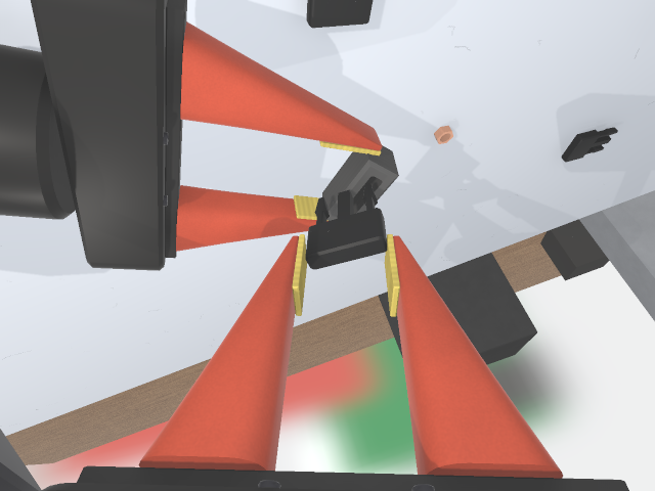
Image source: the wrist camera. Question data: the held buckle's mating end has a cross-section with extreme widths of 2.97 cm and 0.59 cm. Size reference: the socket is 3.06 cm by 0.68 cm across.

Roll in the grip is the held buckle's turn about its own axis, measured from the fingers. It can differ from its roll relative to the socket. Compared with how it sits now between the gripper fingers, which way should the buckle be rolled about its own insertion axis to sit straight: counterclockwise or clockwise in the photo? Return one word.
clockwise

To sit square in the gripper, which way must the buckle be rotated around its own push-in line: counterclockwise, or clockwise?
It must be rotated clockwise, by 19 degrees.

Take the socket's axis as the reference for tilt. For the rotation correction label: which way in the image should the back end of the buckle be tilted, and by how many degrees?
Right, 3°

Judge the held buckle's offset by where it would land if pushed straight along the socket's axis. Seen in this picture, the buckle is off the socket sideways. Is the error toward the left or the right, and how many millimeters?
Toward the left, 6.3 mm

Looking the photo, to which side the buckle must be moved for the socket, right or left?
Right

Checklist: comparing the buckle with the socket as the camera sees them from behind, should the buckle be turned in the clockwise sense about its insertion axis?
No

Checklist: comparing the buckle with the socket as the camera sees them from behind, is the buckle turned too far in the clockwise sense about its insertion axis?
Yes

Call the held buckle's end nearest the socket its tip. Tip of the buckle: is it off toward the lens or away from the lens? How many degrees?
Away from the lens, 4°

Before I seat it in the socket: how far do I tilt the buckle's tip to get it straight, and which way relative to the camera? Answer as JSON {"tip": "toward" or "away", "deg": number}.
{"tip": "toward", "deg": 4}

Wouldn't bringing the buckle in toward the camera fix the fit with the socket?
No
